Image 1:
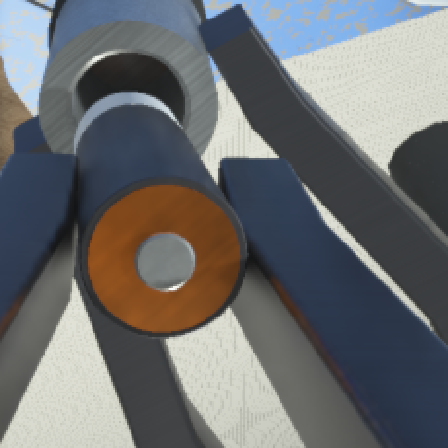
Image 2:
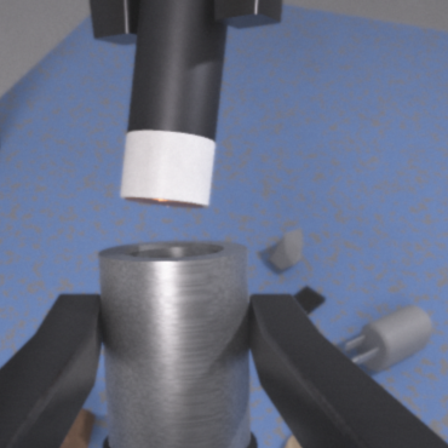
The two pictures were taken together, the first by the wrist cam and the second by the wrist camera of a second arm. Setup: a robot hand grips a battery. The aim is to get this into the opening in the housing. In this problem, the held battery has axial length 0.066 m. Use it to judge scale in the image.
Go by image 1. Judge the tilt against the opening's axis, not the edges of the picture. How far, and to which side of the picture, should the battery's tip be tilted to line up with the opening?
3° to the right
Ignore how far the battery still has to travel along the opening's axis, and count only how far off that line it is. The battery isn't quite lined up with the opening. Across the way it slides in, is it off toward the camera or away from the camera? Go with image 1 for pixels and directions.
away
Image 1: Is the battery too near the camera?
No
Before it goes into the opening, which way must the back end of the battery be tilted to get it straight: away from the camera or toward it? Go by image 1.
The back end must be tilted 11° away from the camera.
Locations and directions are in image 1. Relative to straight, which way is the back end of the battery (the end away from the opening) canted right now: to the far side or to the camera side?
Camera side
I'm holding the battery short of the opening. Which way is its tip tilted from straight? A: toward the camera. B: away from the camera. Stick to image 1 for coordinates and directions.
B
